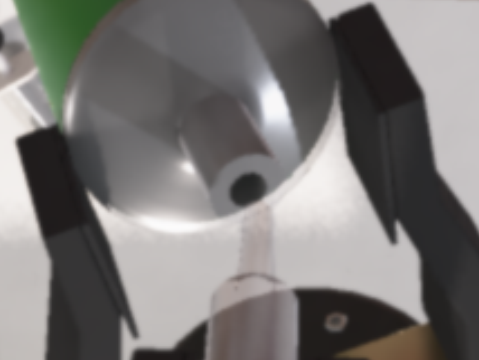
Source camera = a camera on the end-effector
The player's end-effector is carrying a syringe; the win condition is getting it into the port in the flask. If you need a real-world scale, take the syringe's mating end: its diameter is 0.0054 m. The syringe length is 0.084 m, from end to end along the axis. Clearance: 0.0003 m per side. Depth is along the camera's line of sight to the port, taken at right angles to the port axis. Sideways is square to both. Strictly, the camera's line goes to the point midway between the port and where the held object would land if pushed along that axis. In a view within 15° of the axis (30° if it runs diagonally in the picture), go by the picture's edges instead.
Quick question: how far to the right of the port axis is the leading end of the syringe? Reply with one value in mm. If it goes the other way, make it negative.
-0.2
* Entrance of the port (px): (248, 190)
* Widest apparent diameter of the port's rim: 41 px
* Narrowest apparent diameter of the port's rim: 32 px
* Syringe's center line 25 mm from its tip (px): (252, 330)
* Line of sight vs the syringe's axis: 38°
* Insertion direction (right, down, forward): [-0.23, -0.68, 0.70]
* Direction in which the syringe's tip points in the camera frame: [0.10, -0.74, 0.66]
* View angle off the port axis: 37°
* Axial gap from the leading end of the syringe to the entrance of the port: 5.9 mm
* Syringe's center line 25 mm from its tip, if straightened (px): (316, 317)
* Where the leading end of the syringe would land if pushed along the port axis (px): (246, 191)
